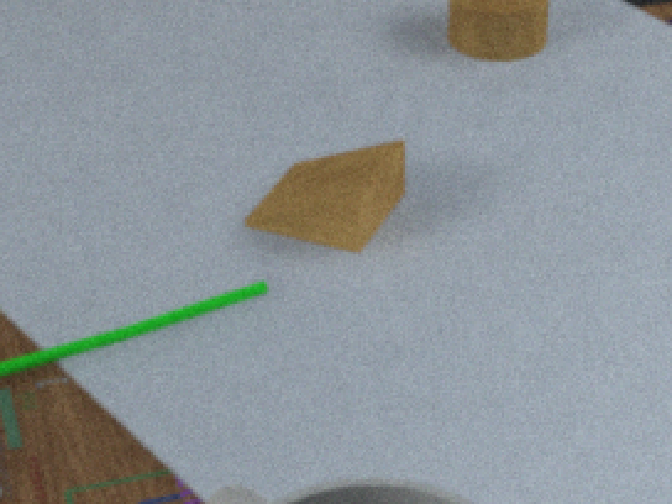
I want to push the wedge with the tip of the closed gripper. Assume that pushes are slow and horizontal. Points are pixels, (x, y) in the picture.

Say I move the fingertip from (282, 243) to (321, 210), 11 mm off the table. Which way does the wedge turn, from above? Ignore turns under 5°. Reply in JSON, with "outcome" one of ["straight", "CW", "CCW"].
{"outcome": "straight"}
